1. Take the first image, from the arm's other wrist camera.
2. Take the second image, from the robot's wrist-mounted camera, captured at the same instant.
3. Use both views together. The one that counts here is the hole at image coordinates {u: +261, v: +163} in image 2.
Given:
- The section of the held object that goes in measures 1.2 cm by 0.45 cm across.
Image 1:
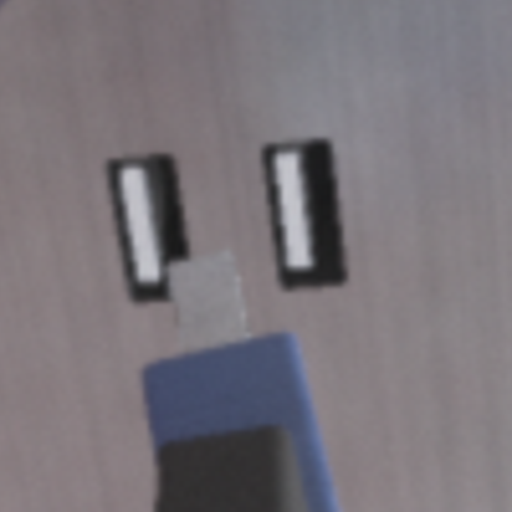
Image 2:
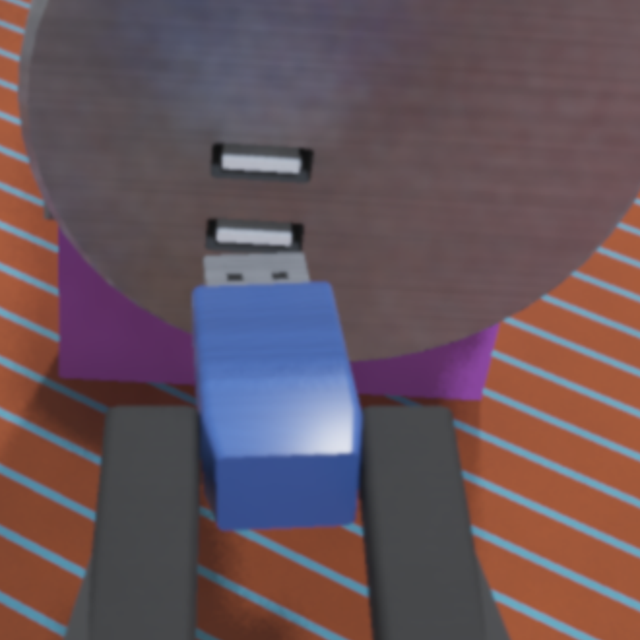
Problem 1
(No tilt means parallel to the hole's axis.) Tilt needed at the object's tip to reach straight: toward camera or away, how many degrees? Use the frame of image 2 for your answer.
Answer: Toward, 8°
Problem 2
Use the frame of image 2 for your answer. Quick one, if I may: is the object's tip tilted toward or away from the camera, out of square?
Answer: Away
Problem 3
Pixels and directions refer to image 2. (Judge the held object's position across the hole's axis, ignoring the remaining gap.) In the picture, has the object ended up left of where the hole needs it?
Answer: Yes
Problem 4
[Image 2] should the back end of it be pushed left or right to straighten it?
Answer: left
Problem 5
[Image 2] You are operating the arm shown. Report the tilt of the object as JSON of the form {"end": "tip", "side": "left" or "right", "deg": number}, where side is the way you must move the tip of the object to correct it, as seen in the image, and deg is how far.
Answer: {"end": "tip", "side": "right", "deg": 4}
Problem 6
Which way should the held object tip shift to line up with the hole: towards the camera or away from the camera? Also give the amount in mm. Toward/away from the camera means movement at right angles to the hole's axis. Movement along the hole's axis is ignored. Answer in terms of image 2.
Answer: towards, 6.1 mm
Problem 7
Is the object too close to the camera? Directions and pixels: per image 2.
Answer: No.
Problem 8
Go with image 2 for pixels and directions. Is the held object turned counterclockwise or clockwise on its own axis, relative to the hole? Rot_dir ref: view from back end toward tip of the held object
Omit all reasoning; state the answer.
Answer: counterclockwise
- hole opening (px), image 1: (305, 216)
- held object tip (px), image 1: (214, 324)
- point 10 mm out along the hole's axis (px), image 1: (304, 292)
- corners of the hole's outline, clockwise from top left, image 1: (259, 144), (332, 137), (348, 285), (279, 291)
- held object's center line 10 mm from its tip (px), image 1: (233, 414)
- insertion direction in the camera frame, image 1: [0.03, -0.64, 0.77]
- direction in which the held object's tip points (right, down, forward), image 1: [-0.12, -0.66, 0.74]
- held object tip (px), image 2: (253, 269)
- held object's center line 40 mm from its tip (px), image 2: (283, 467)
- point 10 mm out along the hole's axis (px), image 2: (262, 209)
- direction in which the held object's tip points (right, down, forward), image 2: [-0.06, -0.55, 0.84]
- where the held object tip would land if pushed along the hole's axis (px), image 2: (253, 203)
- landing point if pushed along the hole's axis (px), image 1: (220, 217)
